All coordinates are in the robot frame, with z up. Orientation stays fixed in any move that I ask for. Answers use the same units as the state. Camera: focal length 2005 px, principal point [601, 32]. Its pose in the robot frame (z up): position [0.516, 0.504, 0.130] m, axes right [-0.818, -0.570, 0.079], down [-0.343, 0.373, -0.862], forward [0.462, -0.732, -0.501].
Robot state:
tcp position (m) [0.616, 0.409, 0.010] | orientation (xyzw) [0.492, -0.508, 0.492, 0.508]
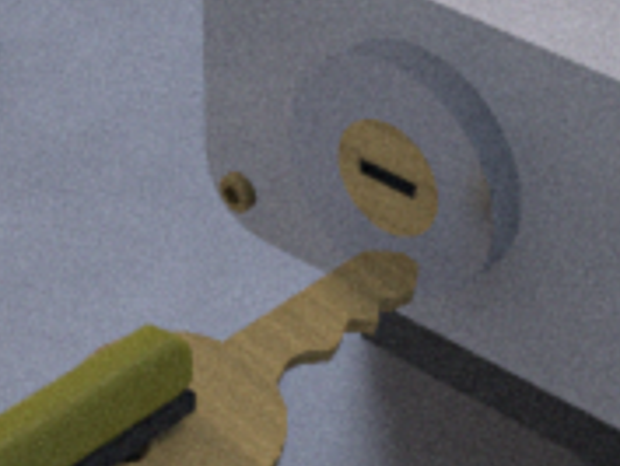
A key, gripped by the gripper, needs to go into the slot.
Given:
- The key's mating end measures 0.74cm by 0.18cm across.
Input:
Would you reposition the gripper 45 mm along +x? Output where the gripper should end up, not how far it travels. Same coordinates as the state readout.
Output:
[0.661, 0.409, 0.010]
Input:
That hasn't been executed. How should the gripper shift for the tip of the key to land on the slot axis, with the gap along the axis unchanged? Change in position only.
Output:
[0.008, 0.000, 0.004]
